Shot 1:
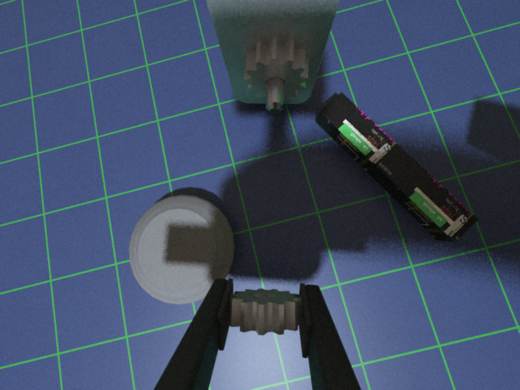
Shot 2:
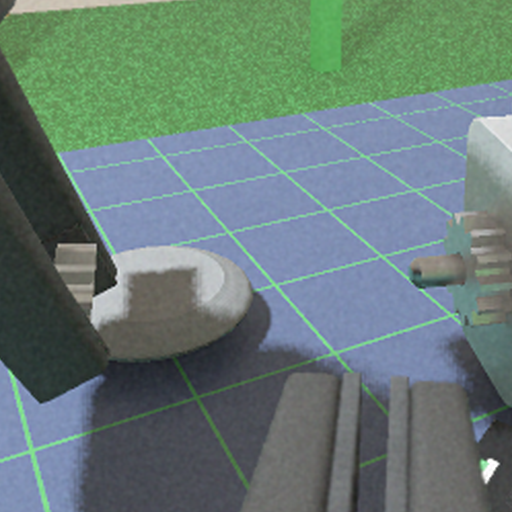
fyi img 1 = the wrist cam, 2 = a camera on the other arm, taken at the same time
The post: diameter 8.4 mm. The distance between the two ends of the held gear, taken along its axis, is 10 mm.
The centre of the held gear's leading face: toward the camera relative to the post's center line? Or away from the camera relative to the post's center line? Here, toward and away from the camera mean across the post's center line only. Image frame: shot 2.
away

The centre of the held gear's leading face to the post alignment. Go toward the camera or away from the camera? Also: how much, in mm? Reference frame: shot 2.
1 mm toward

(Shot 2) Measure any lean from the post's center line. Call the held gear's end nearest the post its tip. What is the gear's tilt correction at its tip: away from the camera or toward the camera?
The tip needs 5° toward the camera.

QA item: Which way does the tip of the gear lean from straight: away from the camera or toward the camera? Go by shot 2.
The tip leans 5° away from the camera.

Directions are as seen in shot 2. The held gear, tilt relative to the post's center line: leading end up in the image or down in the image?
down

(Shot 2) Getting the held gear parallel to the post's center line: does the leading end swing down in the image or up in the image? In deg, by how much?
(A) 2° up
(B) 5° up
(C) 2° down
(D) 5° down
B

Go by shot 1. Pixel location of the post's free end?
[274, 110]

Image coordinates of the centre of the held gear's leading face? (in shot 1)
[265, 295]

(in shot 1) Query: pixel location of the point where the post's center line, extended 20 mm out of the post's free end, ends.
[272, 151]

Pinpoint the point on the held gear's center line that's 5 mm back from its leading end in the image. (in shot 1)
[265, 308]

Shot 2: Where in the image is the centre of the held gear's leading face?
[92, 305]

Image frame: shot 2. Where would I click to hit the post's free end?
[410, 273]

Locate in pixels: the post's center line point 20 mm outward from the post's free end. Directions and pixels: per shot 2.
[339, 280]

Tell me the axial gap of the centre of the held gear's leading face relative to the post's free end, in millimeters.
84

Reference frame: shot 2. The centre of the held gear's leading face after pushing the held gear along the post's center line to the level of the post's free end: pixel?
[409, 275]

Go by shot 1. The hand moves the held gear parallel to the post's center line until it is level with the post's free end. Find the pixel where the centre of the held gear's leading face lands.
[273, 111]

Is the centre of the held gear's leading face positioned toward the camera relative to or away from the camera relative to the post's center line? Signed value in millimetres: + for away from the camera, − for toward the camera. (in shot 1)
+1

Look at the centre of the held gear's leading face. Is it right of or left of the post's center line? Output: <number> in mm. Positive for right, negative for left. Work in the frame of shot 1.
-1
